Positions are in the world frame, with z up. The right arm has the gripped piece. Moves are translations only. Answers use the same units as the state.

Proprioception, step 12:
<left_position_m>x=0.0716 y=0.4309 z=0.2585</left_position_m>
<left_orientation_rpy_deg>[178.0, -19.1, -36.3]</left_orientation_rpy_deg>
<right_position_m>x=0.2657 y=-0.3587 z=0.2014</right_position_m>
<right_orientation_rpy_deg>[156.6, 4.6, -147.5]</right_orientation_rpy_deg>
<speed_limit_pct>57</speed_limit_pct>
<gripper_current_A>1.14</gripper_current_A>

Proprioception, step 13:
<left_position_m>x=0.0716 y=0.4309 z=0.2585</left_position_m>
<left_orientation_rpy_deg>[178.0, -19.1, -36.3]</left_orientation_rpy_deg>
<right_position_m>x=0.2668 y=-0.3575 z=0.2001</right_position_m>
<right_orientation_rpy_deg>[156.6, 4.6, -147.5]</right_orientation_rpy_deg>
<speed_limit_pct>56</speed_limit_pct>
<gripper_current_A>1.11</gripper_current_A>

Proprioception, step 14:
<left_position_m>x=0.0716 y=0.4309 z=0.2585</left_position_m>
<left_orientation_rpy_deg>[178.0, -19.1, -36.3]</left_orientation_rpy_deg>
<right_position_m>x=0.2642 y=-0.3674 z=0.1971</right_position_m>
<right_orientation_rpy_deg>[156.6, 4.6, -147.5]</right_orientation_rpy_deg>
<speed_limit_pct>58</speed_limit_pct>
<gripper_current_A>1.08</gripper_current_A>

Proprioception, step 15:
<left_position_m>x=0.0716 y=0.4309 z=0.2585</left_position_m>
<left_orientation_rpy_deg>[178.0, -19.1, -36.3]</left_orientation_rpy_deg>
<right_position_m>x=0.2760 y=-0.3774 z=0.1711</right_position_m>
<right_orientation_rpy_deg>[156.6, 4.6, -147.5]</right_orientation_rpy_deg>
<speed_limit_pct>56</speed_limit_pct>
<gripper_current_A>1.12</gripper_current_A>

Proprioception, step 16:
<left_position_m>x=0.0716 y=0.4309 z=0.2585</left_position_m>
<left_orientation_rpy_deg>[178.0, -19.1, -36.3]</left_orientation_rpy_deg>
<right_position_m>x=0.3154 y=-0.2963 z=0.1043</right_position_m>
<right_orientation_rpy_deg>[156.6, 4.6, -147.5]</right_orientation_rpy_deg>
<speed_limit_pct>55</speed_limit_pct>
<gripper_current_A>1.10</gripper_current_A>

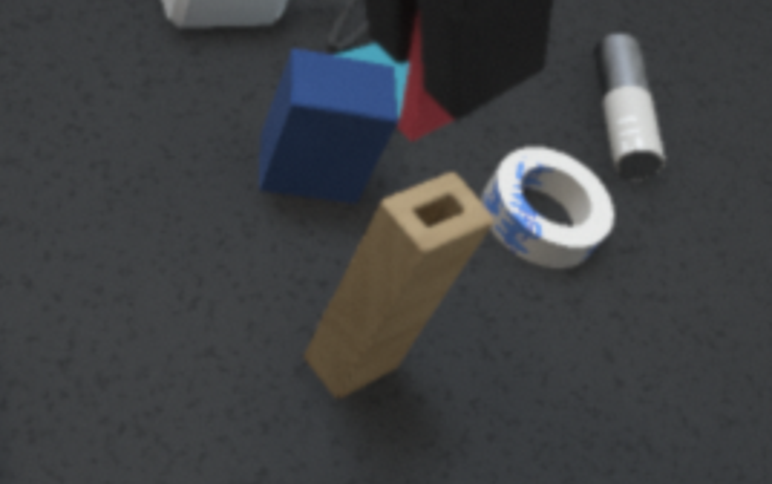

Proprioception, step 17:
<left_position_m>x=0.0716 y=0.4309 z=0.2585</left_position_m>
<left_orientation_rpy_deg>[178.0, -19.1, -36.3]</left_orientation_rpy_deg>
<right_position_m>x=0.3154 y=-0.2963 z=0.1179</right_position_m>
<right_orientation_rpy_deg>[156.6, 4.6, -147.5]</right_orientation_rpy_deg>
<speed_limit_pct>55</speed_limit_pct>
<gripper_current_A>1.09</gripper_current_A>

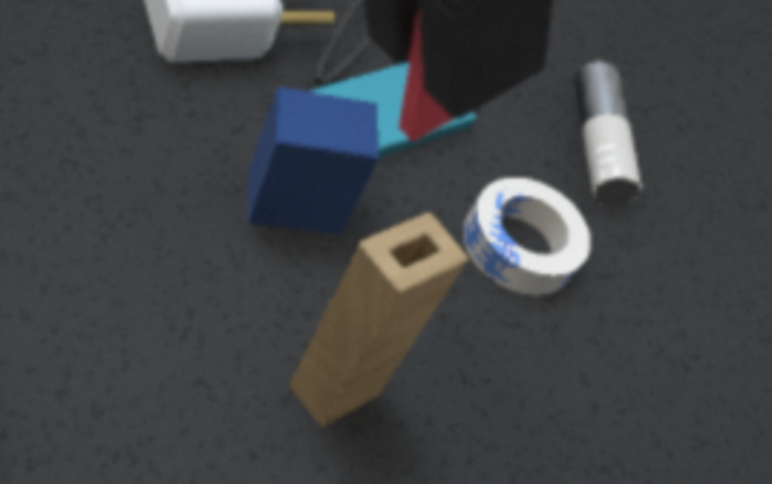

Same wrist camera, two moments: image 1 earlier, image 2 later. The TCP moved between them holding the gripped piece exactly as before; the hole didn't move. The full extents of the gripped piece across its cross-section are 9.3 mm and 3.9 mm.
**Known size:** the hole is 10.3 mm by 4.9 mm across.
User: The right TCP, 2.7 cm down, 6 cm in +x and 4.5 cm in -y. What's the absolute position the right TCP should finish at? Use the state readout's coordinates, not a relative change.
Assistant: x=0.3754 y=-0.3413 z=0.0909
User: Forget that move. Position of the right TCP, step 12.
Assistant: x=0.2657 y=-0.3587 z=0.2014
